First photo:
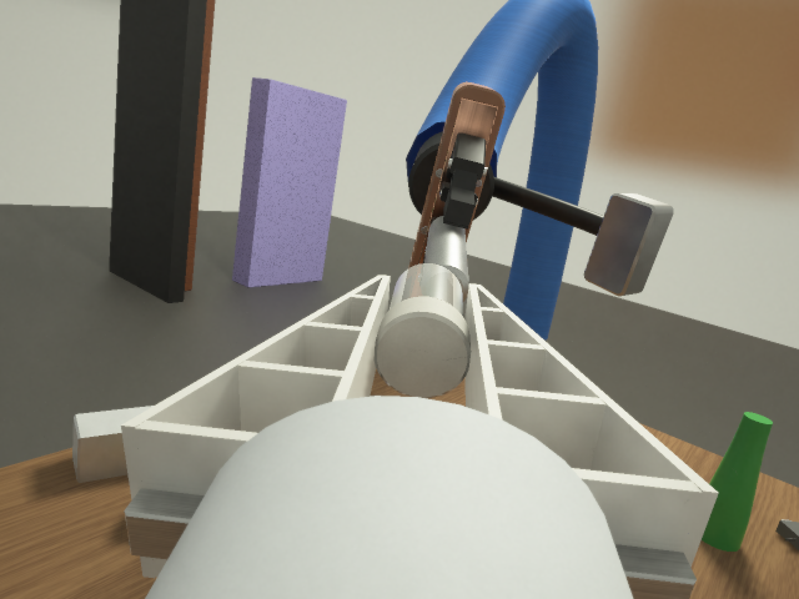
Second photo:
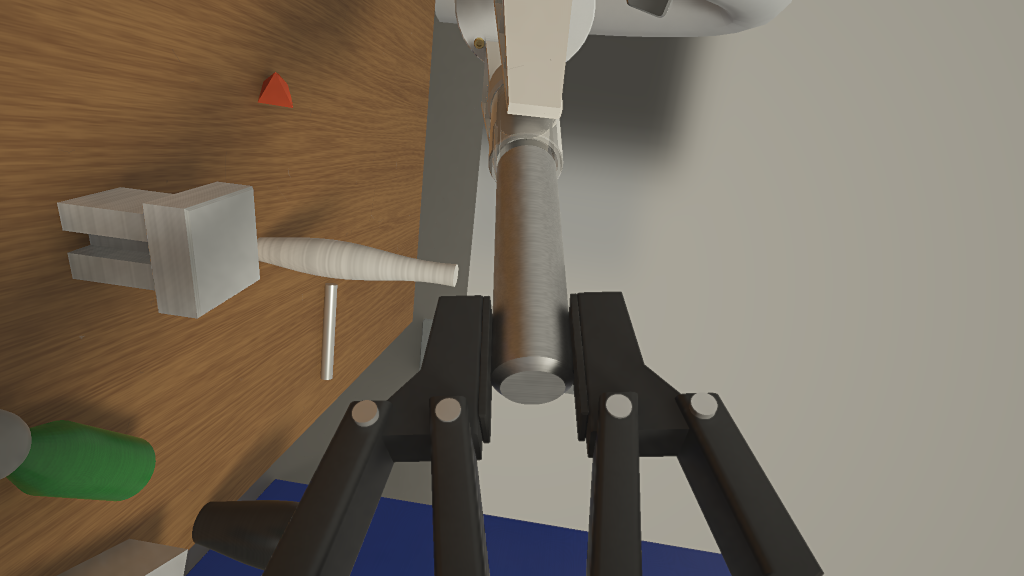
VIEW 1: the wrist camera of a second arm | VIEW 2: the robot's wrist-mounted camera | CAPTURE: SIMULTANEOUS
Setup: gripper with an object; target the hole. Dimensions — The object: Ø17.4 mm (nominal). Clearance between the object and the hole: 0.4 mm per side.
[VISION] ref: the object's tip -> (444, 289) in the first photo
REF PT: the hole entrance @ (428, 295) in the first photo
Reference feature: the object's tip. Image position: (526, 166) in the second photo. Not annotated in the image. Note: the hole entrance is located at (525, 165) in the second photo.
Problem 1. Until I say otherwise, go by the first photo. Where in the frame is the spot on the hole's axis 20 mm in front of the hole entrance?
(430, 275)
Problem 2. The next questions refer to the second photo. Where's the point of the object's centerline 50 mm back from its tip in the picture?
(530, 296)
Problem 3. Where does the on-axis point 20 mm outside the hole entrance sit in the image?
(526, 207)
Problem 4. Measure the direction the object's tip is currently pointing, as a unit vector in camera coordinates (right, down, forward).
[-0.01, -0.75, 0.66]
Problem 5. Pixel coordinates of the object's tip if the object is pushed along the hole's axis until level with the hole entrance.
(526, 149)
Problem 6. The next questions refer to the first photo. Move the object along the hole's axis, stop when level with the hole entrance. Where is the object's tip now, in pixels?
(444, 298)
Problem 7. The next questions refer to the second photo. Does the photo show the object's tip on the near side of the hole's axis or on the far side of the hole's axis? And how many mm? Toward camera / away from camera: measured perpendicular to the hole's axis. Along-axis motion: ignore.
Near side, 6 mm
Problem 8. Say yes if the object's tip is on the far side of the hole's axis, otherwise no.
No
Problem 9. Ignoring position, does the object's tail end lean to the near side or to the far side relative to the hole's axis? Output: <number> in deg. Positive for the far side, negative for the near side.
0
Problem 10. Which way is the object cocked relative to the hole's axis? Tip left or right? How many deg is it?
0°
